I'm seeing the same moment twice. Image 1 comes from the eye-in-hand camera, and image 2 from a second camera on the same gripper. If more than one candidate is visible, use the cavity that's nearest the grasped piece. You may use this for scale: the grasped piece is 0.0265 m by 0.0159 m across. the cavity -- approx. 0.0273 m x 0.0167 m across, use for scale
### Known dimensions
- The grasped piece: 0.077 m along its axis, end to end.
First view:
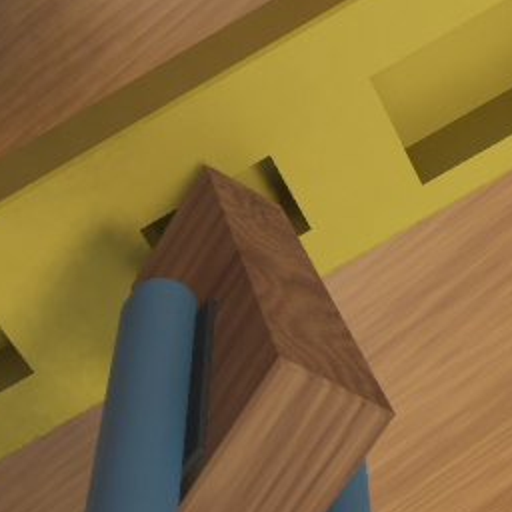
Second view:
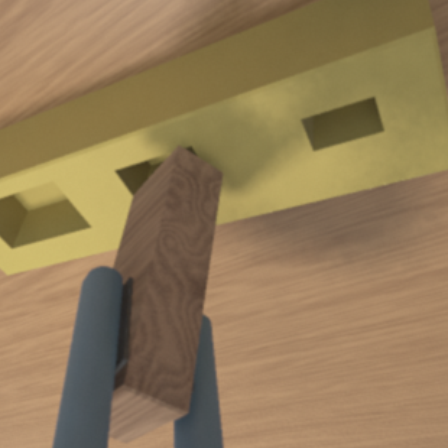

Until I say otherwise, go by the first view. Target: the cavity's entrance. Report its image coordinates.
(226, 229)

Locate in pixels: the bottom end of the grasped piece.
(205, 245)

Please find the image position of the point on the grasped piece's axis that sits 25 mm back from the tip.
(221, 299)

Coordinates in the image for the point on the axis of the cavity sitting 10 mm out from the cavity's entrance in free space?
(233, 248)

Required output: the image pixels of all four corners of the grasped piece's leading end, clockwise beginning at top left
(206, 167), (275, 206), (204, 318), (135, 284)

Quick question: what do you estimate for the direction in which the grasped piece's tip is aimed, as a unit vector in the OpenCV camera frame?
[-0.16, -0.39, 0.91]

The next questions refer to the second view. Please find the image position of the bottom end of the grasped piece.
(176, 183)

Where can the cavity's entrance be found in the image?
(164, 178)

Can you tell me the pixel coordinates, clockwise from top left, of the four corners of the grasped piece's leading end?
(179, 146), (220, 171), (174, 216), (135, 195)

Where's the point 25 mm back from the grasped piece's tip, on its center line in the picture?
(163, 244)

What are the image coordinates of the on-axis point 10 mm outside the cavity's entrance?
(158, 200)

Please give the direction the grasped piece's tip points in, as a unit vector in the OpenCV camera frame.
[0.17, -0.78, 0.61]

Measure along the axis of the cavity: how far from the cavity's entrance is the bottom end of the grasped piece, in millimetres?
3.5 mm

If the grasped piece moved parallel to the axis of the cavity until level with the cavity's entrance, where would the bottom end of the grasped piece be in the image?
(178, 176)

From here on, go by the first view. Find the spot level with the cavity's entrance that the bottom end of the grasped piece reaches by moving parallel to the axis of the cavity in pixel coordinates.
(203, 238)

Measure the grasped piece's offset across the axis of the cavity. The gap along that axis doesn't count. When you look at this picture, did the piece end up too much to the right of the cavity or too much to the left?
left

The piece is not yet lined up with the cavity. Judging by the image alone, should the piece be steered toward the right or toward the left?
Toward the right

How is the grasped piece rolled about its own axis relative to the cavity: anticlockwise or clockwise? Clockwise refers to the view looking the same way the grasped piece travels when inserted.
anticlockwise

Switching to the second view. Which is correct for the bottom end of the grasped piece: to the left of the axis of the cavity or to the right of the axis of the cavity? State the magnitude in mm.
right, 4.1 mm

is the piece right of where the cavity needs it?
yes
